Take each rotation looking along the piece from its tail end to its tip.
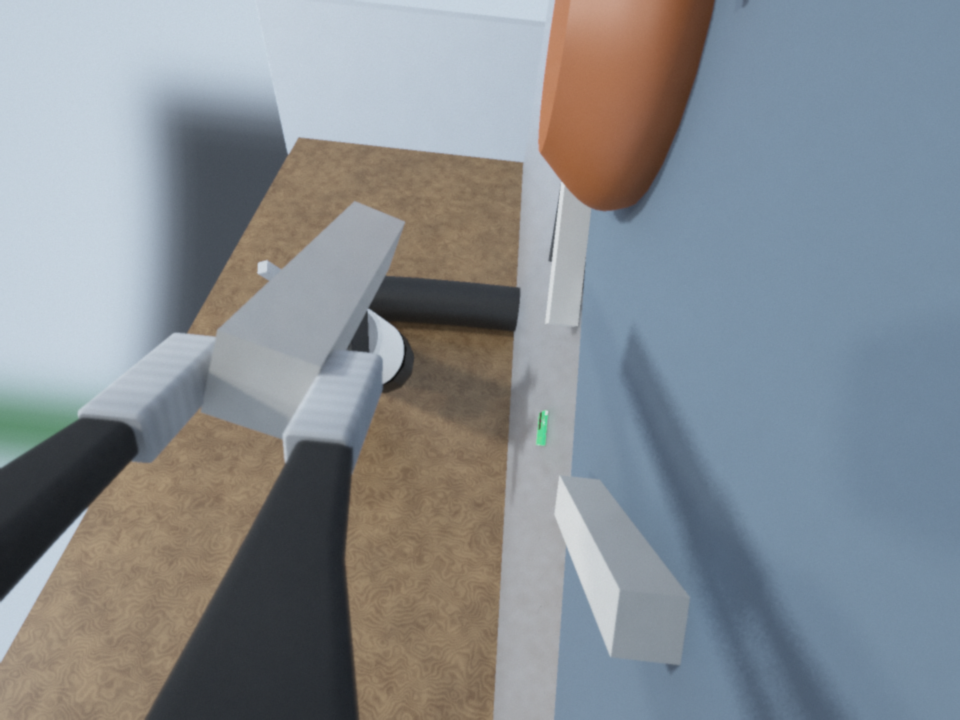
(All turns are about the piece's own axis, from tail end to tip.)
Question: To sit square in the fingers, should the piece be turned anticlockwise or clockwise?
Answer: anticlockwise
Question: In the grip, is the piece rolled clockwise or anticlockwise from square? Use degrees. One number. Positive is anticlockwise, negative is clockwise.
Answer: -17
